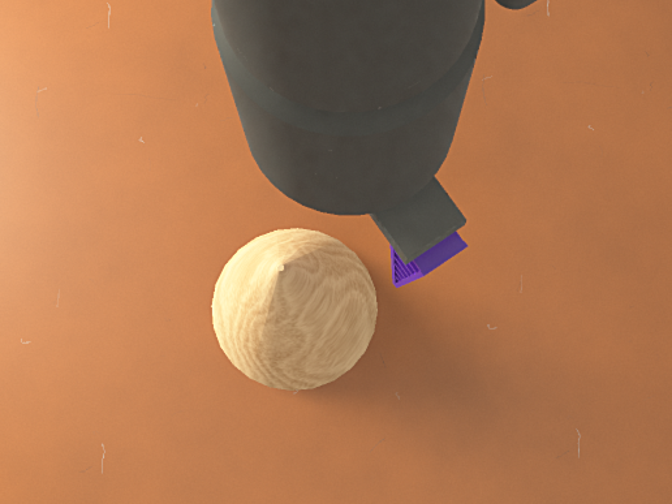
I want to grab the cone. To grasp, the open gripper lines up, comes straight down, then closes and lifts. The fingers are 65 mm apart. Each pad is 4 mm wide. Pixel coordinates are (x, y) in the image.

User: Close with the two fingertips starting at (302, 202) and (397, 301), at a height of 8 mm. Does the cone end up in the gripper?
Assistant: No
